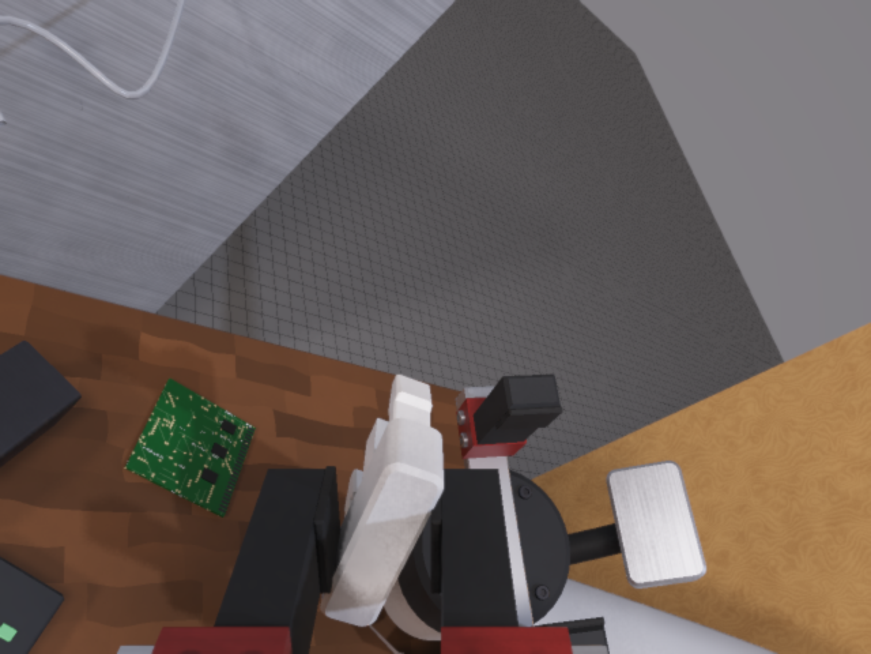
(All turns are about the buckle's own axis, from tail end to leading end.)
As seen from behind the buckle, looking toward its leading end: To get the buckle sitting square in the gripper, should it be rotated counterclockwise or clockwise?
Counterclockwise
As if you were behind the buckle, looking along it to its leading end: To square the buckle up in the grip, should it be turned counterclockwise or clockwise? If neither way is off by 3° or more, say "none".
Counterclockwise
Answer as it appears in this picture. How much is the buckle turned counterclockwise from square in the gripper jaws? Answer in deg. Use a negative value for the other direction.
-23
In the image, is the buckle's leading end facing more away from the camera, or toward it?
Away
